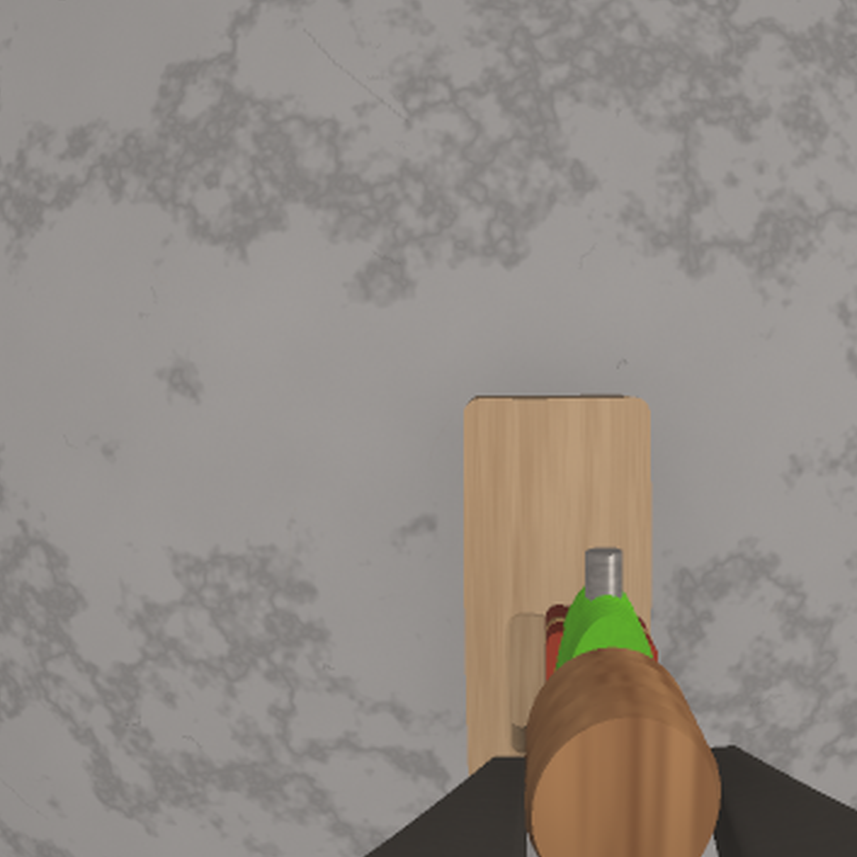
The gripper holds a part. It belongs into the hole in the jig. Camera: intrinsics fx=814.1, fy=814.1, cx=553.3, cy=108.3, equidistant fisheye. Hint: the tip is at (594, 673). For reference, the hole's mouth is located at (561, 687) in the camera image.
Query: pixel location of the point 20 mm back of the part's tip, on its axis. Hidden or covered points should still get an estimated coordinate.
(604, 718)

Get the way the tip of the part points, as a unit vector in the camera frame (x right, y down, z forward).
[-0.02, 0.31, 0.95]

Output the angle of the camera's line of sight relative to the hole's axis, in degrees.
23 degrees

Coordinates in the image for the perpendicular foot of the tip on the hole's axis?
(562, 690)

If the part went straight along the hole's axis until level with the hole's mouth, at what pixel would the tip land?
(593, 670)

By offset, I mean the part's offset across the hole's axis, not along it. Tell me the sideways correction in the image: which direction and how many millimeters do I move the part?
Left, 6.1 mm

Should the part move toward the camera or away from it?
away

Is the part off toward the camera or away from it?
toward

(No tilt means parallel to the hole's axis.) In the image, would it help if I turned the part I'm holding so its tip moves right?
No
